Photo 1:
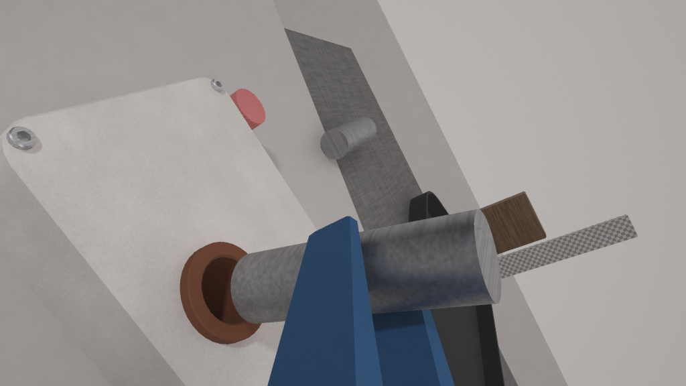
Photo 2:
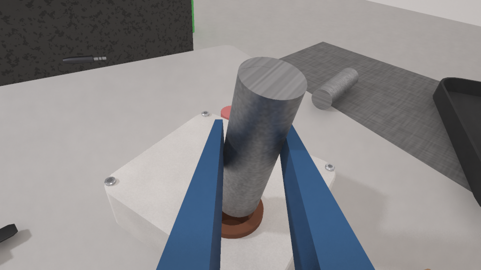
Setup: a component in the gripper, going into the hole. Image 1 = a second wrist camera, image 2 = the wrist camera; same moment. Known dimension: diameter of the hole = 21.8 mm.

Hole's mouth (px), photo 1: (231, 289)
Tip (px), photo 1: (256, 287)
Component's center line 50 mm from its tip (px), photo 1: (405, 266)
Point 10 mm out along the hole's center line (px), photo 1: (253, 279)
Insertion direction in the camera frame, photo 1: [-0.80, 0.40, 0.45]
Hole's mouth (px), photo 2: (231, 205)
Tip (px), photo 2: (237, 196)
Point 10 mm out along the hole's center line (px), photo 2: (232, 192)
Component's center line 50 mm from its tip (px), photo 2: (258, 124)
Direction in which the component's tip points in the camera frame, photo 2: [-0.16, 0.67, 0.72]
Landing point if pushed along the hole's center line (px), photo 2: (236, 208)
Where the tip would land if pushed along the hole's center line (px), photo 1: (236, 295)
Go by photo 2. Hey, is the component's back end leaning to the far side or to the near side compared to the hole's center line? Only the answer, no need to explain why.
Near side
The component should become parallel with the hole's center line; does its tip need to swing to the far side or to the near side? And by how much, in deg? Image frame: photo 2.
Near side, 9°
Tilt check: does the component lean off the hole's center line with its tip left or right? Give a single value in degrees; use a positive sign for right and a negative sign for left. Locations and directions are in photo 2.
-6
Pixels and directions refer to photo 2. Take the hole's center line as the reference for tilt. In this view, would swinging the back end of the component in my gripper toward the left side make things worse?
No
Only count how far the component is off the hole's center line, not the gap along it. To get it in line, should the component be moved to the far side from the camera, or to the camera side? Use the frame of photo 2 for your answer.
To the far side from the camera, 1.5 mm.
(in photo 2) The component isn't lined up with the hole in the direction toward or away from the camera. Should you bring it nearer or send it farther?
Farther
